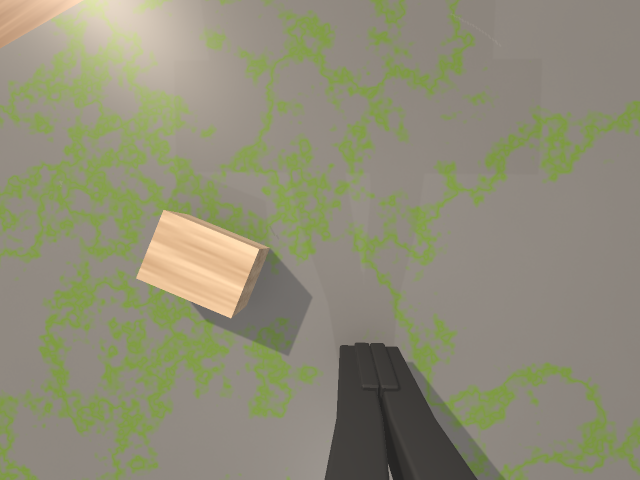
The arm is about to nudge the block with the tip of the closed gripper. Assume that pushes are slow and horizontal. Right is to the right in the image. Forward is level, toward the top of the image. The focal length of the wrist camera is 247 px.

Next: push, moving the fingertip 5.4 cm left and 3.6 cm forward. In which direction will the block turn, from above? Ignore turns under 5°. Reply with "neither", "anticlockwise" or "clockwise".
neither

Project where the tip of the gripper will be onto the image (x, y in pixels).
[213, 259]

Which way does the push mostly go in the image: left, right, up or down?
left

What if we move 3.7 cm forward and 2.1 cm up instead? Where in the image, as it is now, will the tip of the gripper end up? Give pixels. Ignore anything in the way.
[381, 262]
